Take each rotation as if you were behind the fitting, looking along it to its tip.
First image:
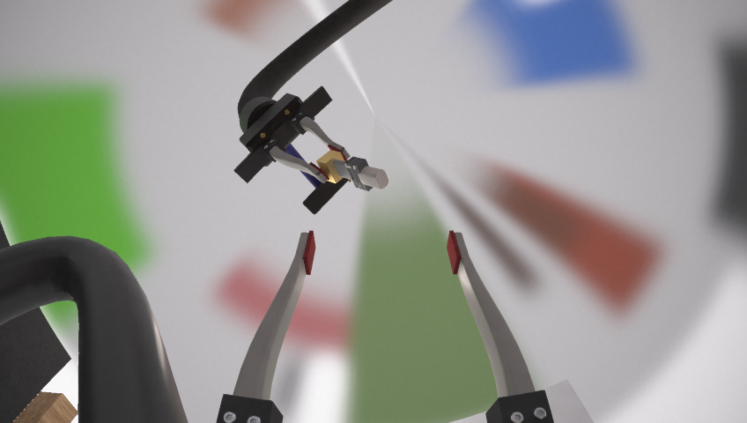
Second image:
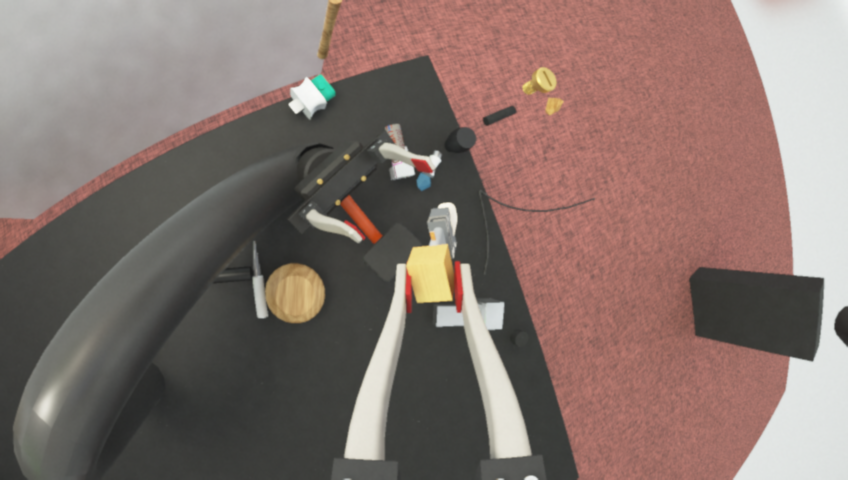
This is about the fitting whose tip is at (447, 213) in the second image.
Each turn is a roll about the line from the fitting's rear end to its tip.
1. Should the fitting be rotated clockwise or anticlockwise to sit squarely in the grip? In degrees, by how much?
clockwise, 13 deg
